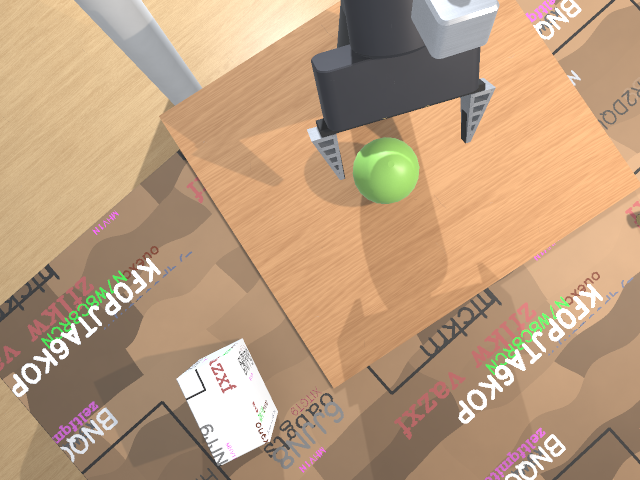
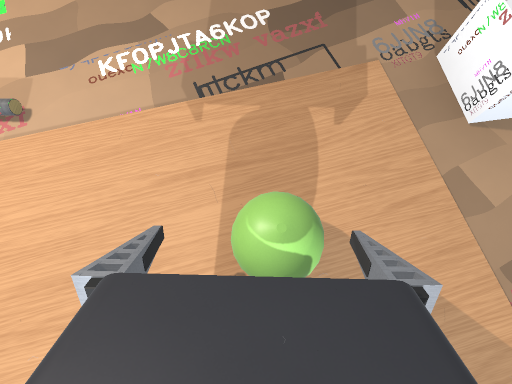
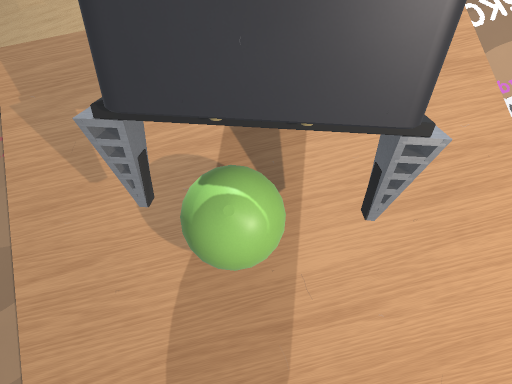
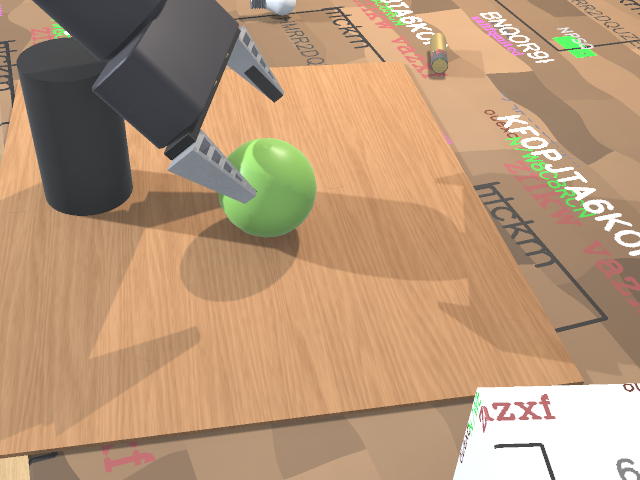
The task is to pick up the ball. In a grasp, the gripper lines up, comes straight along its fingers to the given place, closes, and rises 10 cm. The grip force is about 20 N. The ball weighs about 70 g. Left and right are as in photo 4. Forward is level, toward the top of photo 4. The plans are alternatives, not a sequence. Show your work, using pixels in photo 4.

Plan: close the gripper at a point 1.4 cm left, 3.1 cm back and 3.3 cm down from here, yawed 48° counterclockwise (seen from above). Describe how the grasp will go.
Open fingertips: (189, 175) and (298, 261)
Their height above the table: 2.1 cm
Way in: clear.
The fingers overlap it by 1.4 cm from their tips.
They meet a corner or a slope.
That's too steep for friction to hold.
Answer: It slips out as the fingers close.

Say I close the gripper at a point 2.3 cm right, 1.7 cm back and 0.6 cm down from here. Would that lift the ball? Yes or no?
Open fingertips: (291, 223) and (312, 121)
Their height above the table: 4.8 cm
Way in: clear.
The fingers overlap it by 2.2 cm from their tips.
They meet a corner or a slope.
That's too steep for friction to hold.
Answer: No
